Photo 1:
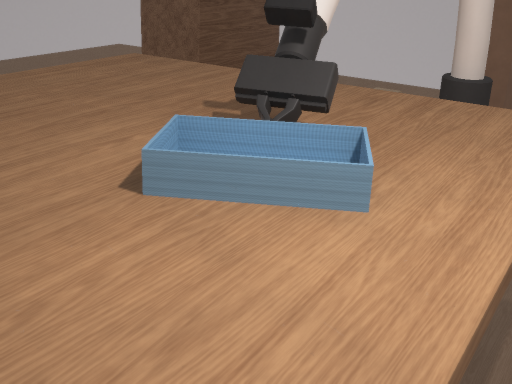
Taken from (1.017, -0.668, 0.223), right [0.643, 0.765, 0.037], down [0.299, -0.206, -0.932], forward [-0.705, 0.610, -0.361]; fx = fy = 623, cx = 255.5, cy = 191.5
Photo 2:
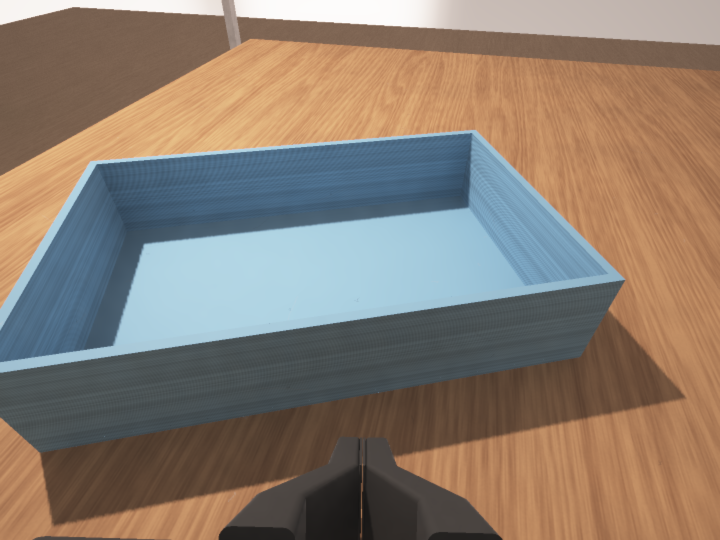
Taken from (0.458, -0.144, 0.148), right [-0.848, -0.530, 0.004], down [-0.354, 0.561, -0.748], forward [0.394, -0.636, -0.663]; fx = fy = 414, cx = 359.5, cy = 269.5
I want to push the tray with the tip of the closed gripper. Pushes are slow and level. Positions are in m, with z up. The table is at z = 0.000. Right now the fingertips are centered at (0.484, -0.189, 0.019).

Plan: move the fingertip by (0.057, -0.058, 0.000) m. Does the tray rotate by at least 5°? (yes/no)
no

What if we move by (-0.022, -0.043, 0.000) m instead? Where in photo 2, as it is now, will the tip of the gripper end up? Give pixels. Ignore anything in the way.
(483, 400)

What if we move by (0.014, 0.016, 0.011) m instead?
(285, 480)

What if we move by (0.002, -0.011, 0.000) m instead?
(374, 440)

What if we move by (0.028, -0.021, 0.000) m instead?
(326, 380)

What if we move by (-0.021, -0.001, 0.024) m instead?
(437, 475)
